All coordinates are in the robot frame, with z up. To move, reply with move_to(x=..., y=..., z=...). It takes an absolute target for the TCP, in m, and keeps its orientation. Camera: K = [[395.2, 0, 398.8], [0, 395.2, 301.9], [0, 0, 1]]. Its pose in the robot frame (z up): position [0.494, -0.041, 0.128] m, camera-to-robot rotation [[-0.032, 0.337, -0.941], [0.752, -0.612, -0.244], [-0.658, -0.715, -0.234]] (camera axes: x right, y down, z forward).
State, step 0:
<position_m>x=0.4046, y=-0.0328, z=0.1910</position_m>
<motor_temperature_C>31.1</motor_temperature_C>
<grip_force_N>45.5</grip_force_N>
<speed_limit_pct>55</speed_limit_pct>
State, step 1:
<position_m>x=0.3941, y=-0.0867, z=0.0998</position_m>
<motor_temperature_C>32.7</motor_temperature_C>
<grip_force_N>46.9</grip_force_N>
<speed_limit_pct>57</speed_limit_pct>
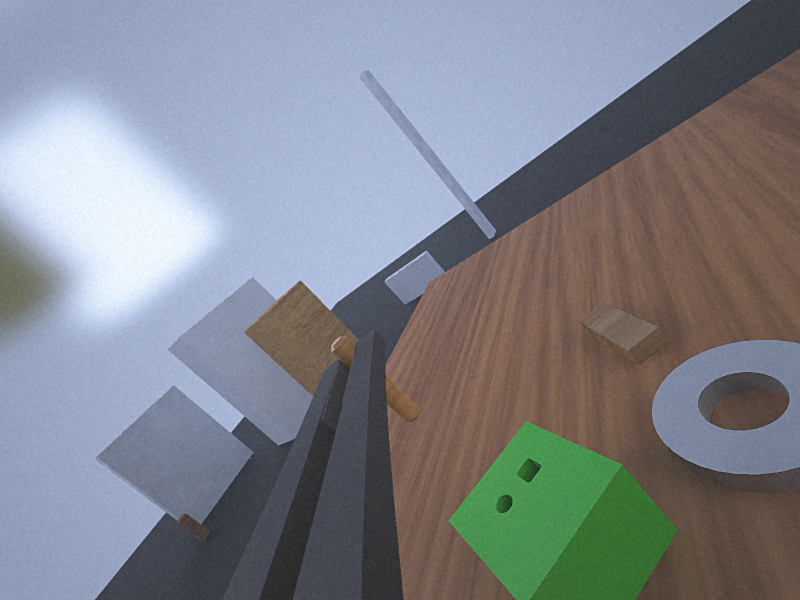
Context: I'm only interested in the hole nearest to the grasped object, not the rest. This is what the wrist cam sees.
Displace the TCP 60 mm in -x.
move_to(x=0.3341, y=-0.0867, z=0.0998)
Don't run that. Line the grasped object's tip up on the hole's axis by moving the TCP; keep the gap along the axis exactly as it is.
move_to(x=0.3927, y=-0.0866, z=0.0998)
